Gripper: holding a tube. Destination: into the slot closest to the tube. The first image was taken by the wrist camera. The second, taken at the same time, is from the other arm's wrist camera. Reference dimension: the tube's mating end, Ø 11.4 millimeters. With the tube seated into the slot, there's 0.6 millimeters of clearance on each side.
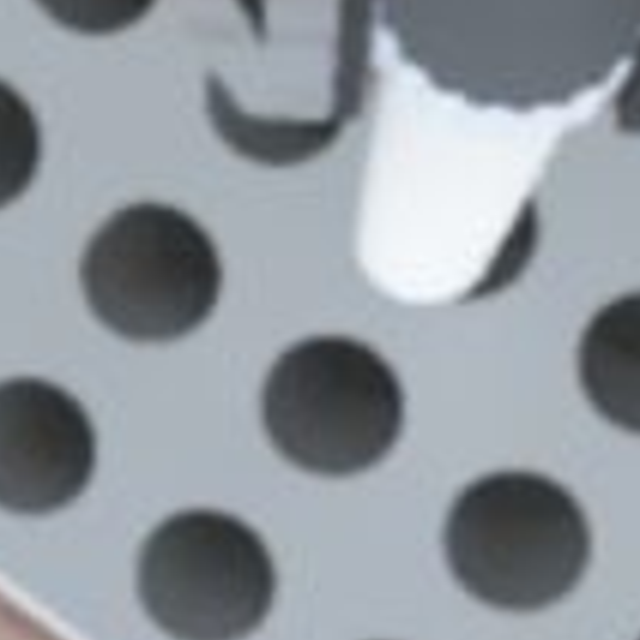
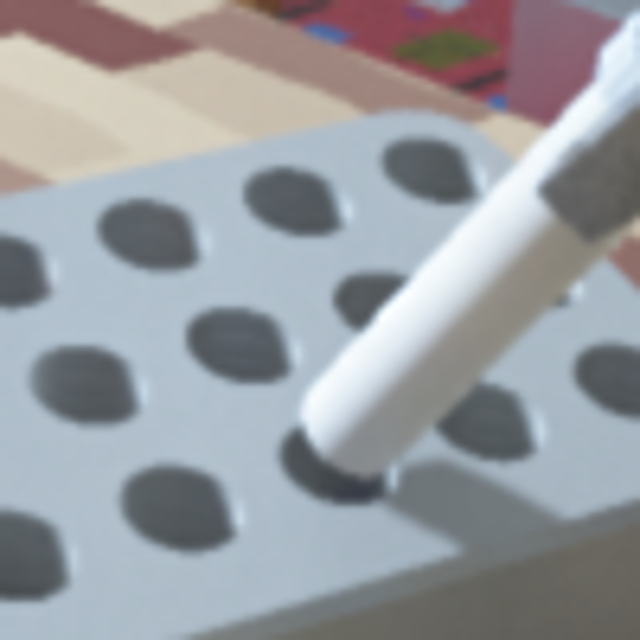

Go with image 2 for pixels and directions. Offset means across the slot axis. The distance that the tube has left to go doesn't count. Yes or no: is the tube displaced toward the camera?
No
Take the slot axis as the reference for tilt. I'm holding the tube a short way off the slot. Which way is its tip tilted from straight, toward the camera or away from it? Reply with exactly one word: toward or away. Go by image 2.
away
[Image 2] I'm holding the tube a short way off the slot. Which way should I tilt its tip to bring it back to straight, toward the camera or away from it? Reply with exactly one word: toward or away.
toward
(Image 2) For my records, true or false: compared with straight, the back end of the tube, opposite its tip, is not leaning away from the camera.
True
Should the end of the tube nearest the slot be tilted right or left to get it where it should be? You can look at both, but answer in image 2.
right
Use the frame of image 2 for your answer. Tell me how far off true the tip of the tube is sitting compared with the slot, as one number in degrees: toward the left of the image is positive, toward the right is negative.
17°
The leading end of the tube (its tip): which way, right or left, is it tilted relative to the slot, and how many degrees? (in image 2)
Left, 17°
